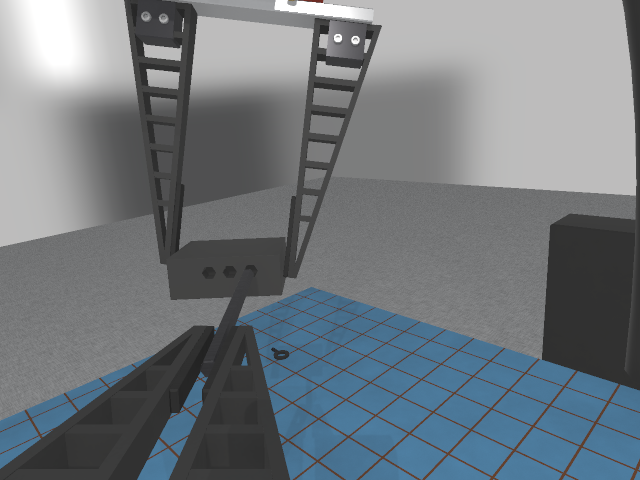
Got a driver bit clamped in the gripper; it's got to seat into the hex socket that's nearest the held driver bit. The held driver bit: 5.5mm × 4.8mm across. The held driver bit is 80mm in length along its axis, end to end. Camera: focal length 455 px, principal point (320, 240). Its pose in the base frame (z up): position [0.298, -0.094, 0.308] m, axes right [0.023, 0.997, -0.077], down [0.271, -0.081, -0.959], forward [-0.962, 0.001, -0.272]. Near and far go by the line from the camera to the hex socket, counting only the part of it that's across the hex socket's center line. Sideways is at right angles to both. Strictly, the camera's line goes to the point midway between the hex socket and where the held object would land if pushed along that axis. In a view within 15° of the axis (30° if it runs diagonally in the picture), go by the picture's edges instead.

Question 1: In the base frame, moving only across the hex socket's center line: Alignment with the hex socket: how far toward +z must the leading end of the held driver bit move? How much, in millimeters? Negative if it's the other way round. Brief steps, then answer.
Move to the right ≈ 0.4 mm, along [0.05, 0.84, -0.54]
Move away from the viewer ≈ -0.3 mm, along [0.06, -0.54, -0.84]
z: 0.4 × -0.54 + -0.3 × -0.84 = 0.0 mm
So: 0.0
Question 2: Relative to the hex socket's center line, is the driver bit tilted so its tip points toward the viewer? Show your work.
Tip at (248, 274)
50 mm back along its center line: (228, 322)
If it were straight, that would be at (226, 315)
The difference has a component of 5.1 px away from the viewer
At about 2.86 px/mm, that's 5.1 / 2.86 = 1.8 mm
Its rear end leans asin(1.8 / 50) = 2° that way, so its tip points toward the viewer
So: Yes
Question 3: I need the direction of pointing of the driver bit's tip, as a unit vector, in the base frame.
[-1.00, 0.00, -0.03]
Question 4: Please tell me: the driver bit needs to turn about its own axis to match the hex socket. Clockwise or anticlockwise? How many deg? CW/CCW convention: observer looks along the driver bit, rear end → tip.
Clockwise, 2 degrees
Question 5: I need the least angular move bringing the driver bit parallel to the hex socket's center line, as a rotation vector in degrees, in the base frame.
[0, -3, -1]
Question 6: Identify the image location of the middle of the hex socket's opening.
(250, 271)
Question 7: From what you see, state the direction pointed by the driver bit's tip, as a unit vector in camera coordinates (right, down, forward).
[-0.02, -0.24, 0.97]
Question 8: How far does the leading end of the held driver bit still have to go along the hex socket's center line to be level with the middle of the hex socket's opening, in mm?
4.9 mm
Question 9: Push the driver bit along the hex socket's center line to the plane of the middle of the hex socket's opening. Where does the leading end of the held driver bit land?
(249, 271)
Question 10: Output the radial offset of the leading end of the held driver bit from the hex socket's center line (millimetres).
0.5 mm
